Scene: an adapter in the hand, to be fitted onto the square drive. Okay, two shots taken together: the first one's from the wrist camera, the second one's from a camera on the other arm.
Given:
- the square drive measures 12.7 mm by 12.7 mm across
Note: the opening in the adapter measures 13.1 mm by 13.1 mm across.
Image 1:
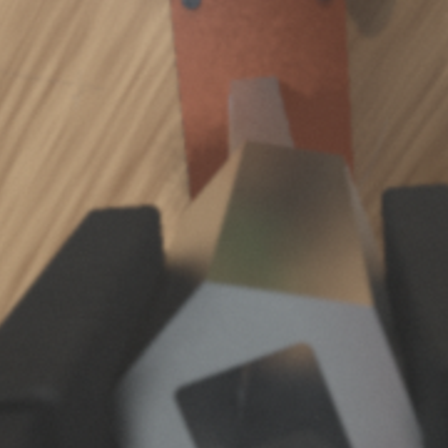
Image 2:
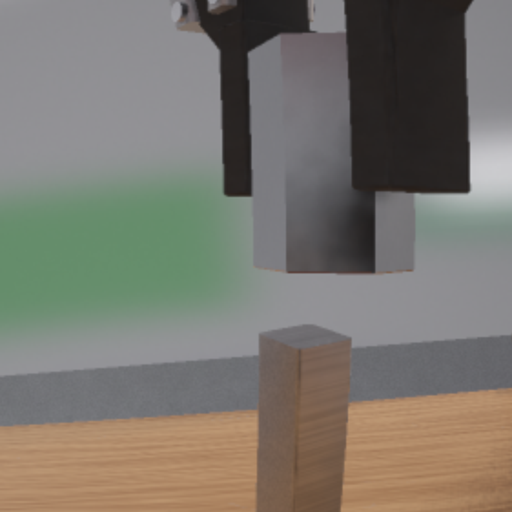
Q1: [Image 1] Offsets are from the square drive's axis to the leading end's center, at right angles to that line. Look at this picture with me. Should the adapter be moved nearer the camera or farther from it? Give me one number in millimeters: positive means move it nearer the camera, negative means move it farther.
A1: -5.0 mm
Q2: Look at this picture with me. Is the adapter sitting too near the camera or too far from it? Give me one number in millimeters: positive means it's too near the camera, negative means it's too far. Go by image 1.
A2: +5.0 mm
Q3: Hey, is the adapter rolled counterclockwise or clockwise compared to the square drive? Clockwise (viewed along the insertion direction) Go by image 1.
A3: counterclockwise
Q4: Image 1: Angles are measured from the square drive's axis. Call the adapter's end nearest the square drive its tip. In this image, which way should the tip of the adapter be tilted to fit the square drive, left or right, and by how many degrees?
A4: Left, 6 degrees
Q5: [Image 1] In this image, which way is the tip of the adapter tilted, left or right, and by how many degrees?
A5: Right, 6 degrees
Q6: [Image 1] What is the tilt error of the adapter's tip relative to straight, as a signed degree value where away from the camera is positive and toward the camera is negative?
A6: +4°
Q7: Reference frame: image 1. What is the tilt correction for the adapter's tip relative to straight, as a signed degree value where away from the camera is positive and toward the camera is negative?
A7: -4°
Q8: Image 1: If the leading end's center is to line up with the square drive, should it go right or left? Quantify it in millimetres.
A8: left, 1.9 mm
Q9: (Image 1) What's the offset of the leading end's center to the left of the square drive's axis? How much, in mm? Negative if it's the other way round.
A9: -1.9
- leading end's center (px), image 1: (280, 228)
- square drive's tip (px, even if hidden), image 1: (267, 220)
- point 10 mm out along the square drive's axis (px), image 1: (271, 252)
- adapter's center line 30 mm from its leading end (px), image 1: (271, 356)
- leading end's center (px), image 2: (333, 269)
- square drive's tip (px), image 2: (305, 335)
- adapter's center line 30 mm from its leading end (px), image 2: (330, 102)
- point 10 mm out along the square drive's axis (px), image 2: (306, 281)
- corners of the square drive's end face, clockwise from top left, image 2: (256, 333), (310, 323), (354, 338), (299, 349)
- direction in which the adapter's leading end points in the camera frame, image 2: [0.03, 0.98, 0.19]
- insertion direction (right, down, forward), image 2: [0.05, 0.95, 0.30]
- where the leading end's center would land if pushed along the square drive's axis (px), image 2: (332, 333)
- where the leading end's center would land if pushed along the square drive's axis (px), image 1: (275, 192)
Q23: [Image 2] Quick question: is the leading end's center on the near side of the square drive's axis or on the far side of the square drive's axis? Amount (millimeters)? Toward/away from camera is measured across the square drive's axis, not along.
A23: far side, 2.0 mm
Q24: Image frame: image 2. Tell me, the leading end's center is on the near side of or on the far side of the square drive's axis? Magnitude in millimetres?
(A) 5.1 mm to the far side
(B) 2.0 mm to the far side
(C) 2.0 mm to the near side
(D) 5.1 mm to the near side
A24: B
